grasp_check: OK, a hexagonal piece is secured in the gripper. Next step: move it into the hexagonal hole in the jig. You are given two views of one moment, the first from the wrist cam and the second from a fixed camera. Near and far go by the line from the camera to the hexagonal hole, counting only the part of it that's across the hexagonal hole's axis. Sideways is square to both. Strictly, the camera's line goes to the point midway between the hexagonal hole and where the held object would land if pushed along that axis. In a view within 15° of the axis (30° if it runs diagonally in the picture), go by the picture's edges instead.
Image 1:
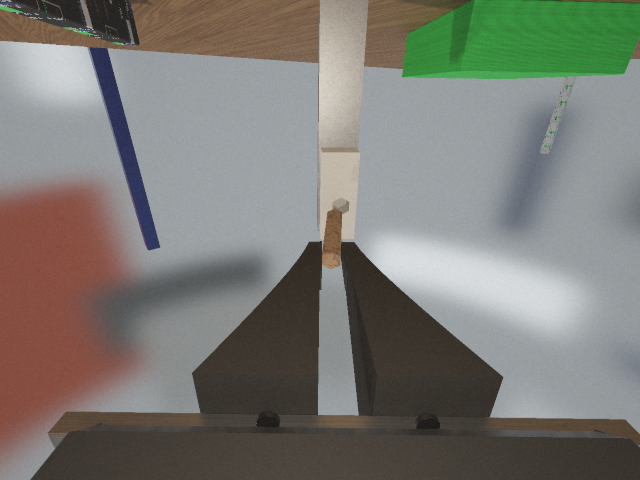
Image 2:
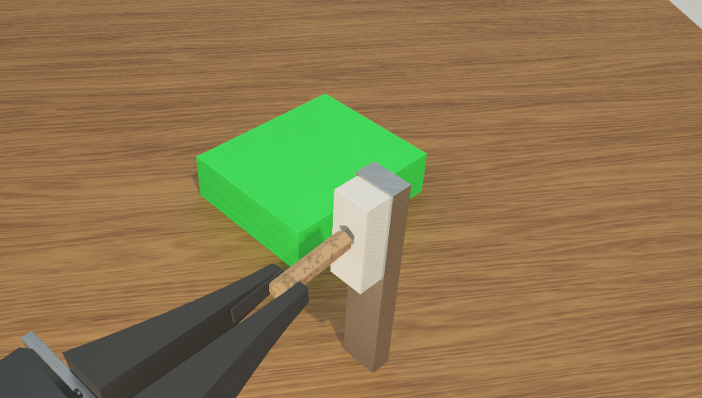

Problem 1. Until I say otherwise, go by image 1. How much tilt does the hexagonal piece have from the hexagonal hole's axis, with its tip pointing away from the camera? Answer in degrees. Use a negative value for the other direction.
-1.4
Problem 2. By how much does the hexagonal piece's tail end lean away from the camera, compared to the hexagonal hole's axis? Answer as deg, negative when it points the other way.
1.4
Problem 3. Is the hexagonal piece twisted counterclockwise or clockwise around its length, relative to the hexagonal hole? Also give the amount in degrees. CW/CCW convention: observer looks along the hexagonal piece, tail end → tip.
0.0°
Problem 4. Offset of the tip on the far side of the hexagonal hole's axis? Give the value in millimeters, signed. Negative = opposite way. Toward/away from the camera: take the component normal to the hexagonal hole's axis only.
2.8
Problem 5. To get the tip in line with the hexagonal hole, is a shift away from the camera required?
No
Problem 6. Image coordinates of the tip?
(334, 216)
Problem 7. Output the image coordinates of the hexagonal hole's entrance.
(340, 206)
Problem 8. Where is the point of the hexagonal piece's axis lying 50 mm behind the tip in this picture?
(331, 255)
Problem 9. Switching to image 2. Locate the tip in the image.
(344, 239)
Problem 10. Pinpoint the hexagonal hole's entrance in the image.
(346, 234)
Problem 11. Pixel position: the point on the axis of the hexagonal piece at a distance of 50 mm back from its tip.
(283, 287)
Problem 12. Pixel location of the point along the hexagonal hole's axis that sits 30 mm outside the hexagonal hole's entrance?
(307, 260)
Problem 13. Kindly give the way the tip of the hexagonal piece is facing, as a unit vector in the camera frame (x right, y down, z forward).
[0.61, -0.44, 0.66]
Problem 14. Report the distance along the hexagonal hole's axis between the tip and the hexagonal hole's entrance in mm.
7.1 mm
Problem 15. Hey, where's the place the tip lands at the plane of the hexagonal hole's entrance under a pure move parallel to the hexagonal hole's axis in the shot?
(353, 233)
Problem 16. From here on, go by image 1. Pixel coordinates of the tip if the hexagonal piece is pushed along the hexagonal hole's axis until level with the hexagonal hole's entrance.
(333, 212)
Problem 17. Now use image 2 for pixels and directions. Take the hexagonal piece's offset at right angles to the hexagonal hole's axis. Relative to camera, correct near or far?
Far
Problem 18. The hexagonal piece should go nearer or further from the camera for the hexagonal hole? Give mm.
Further, 6.4 mm.
